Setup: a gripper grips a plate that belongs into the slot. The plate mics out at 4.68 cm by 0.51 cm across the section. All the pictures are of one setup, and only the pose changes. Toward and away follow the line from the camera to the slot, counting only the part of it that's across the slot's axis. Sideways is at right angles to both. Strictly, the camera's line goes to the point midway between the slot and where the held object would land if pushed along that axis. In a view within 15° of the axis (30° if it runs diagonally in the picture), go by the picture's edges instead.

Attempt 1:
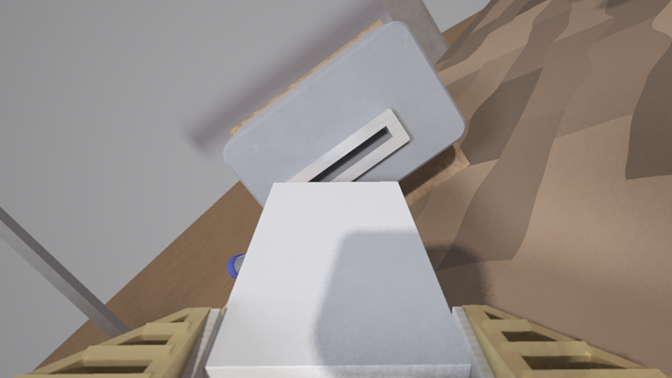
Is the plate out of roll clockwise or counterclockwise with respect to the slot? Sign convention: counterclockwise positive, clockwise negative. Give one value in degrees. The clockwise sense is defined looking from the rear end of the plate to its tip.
-35
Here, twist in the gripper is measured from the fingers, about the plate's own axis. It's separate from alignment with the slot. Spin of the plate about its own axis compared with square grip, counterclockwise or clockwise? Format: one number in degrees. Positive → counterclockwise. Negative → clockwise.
0
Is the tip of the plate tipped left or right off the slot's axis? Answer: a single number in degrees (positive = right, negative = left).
6
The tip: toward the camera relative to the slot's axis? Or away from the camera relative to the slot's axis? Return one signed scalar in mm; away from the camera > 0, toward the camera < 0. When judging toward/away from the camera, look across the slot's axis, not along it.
1.9
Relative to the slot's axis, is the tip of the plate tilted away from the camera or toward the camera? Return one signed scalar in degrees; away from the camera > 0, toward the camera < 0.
-2

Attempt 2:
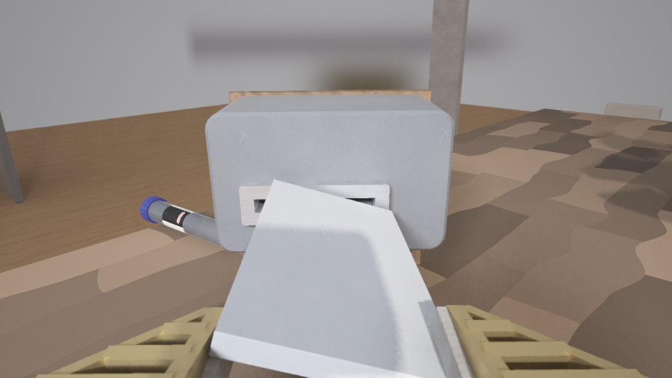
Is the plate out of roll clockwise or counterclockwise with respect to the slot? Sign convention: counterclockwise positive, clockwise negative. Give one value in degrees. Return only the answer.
-17
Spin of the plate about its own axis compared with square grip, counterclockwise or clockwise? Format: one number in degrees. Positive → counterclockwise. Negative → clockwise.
-17
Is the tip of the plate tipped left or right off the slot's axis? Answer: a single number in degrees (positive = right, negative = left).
-1
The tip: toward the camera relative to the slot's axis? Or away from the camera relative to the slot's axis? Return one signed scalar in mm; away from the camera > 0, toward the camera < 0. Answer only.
-3.2
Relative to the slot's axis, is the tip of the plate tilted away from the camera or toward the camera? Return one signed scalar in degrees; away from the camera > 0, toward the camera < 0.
3

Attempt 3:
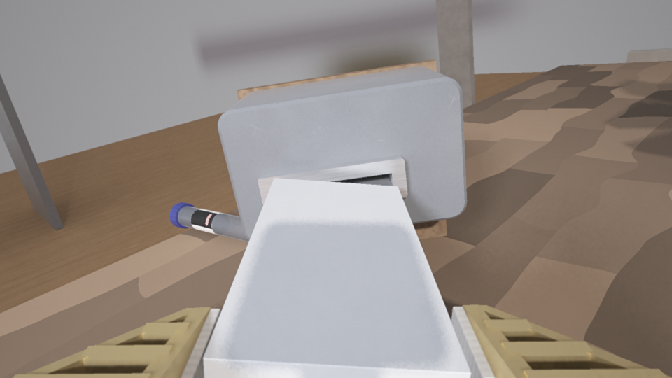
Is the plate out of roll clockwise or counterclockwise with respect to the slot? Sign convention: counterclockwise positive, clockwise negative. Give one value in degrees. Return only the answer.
-13
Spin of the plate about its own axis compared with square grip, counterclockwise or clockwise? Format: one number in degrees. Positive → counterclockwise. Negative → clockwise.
-5
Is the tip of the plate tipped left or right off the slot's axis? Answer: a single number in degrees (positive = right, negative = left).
0
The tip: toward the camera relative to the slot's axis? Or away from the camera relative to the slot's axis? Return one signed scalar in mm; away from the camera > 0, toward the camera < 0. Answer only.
-2.8
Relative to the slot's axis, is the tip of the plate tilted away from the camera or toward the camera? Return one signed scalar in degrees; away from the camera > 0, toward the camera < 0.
0

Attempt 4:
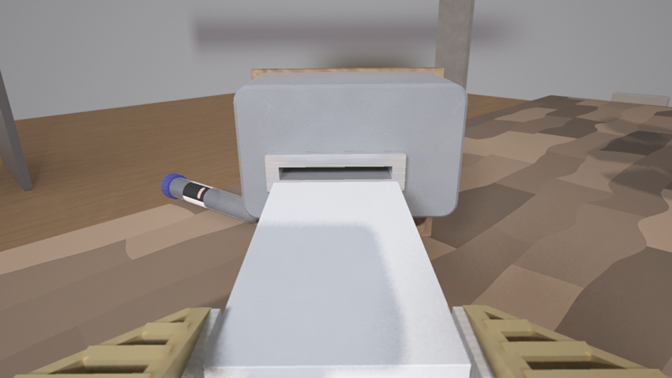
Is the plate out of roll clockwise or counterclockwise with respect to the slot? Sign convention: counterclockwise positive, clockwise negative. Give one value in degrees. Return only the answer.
0
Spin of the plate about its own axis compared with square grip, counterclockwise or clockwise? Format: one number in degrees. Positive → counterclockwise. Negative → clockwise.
0
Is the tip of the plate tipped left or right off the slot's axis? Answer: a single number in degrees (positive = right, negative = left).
0
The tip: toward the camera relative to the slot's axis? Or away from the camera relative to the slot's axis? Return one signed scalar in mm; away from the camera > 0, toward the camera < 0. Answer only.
0.0
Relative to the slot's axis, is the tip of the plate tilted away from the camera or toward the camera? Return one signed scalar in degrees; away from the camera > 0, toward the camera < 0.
0

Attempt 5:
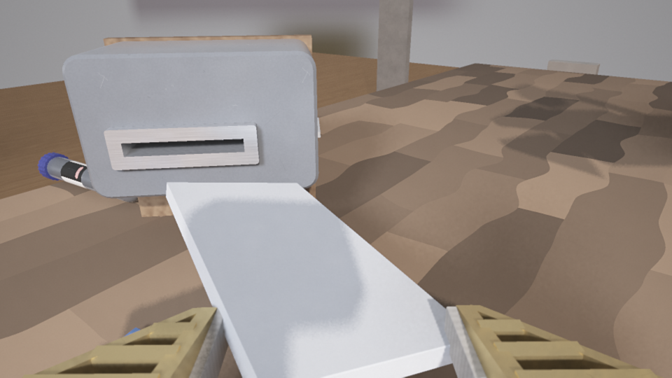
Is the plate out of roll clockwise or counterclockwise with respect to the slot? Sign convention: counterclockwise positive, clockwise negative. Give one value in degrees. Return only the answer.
-12
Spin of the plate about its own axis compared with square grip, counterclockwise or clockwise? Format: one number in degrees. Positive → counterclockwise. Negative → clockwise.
-12
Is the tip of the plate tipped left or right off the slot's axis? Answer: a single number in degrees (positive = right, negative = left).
-19
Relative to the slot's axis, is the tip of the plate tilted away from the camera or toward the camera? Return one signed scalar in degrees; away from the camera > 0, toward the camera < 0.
11

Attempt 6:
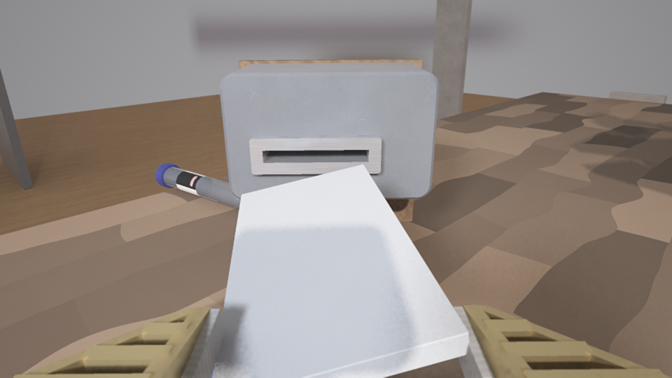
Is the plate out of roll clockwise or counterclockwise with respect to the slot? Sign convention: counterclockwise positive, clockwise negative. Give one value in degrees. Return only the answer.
12
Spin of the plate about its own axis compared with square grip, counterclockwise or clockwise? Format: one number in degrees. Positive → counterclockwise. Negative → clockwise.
11
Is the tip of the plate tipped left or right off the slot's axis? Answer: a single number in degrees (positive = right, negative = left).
-8
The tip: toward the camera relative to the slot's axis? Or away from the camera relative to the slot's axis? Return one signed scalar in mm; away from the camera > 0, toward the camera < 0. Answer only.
2.3

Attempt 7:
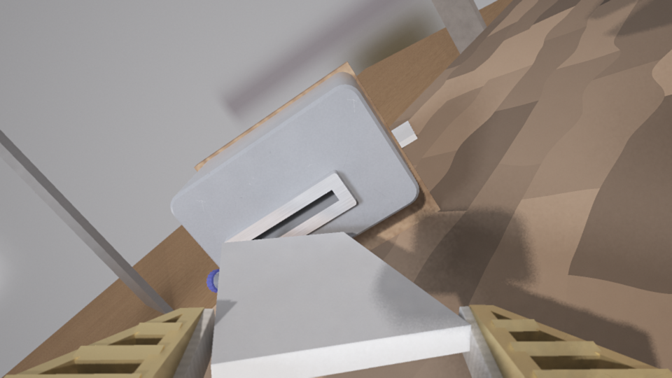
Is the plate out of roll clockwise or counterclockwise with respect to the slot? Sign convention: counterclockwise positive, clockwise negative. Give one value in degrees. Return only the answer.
-33
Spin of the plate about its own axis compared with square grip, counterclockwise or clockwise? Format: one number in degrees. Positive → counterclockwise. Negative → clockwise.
2
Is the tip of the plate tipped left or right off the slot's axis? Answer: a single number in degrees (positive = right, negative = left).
-10
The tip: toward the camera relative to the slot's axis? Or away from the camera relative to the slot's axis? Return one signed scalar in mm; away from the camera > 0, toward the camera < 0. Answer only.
0.2
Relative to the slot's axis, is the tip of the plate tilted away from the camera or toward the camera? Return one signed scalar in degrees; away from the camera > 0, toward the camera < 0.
18

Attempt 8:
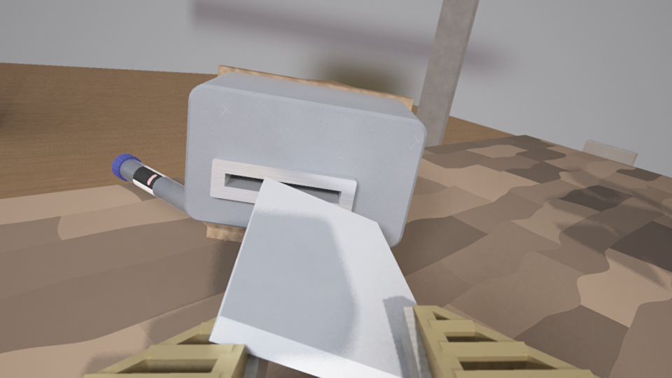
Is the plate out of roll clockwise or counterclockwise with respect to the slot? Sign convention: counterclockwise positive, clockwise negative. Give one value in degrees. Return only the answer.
-15
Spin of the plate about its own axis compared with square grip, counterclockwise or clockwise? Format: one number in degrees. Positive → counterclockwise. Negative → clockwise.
-25
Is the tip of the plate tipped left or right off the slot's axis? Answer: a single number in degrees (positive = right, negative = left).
-3
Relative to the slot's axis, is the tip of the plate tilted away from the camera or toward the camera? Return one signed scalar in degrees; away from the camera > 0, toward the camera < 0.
6
